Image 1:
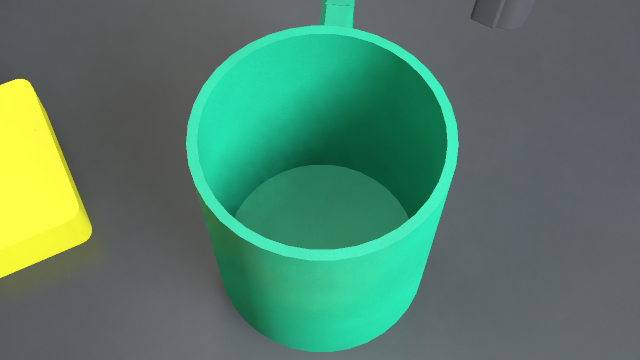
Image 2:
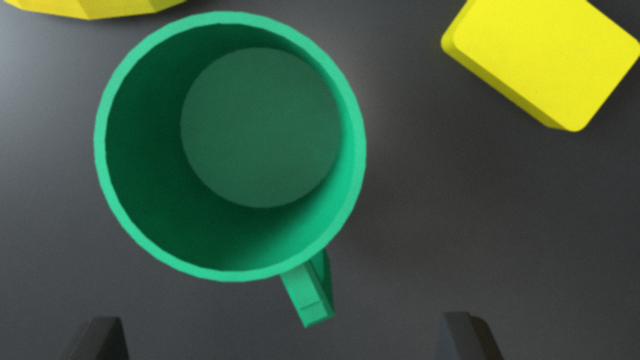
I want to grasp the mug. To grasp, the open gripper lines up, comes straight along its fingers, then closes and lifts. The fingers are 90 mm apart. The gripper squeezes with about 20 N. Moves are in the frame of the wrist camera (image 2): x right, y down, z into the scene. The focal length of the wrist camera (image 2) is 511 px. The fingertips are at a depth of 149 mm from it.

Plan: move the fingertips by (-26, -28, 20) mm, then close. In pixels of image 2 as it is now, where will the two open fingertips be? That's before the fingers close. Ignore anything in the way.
(72, 242) and (344, 238)

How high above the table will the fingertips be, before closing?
100 mm

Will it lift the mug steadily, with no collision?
No.
